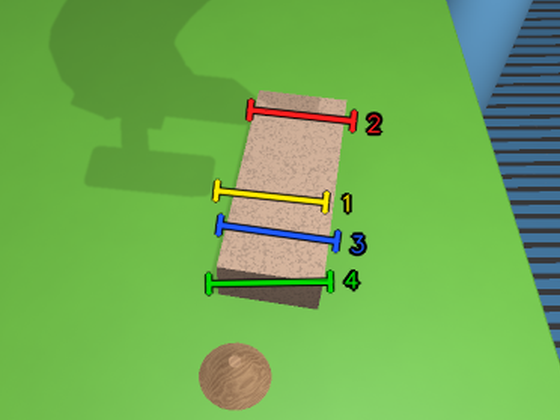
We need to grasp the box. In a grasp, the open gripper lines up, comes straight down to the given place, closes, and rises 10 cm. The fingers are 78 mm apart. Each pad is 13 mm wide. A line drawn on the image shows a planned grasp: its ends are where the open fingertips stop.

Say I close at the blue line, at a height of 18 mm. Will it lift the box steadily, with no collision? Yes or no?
Yes
